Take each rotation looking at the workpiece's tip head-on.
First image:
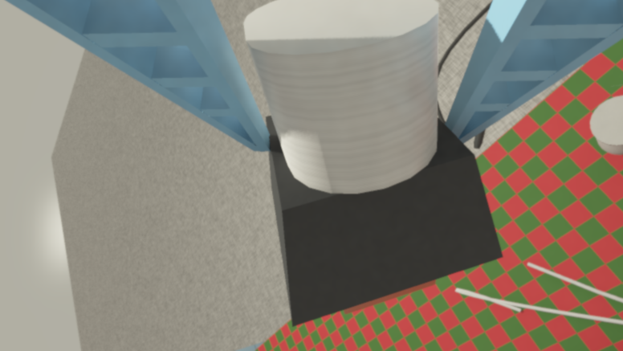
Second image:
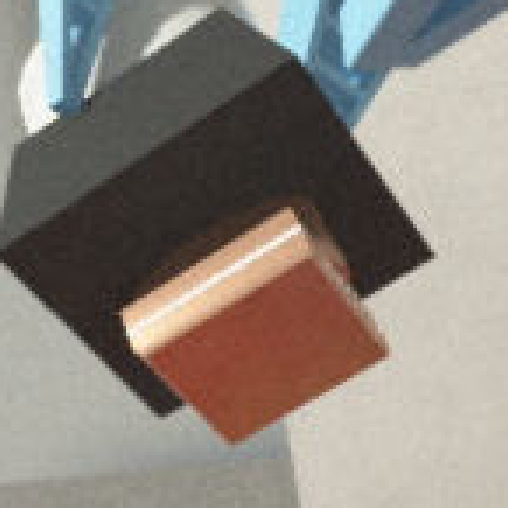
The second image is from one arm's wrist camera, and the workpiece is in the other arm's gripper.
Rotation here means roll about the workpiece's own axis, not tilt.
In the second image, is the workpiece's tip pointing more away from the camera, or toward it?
toward

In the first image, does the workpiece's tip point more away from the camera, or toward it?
away

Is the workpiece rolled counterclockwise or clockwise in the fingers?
clockwise
